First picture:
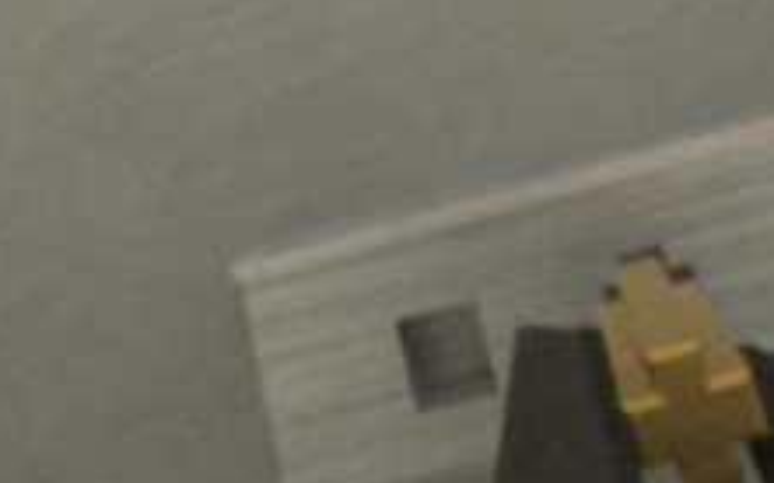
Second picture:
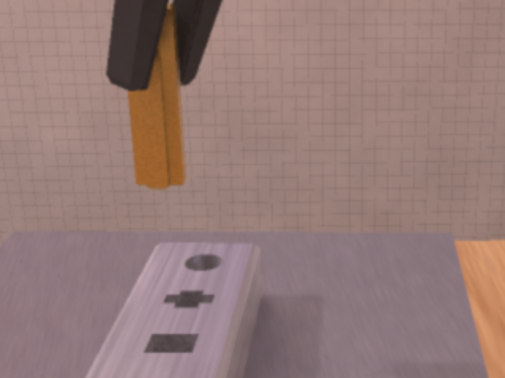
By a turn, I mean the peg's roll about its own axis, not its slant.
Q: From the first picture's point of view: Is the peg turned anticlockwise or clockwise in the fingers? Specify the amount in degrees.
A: anticlockwise, 21.1 deg
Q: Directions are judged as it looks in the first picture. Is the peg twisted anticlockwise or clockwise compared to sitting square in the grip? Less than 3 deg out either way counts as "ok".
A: anticlockwise
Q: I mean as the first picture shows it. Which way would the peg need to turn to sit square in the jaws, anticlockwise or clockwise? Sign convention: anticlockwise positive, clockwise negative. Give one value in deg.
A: -21.1
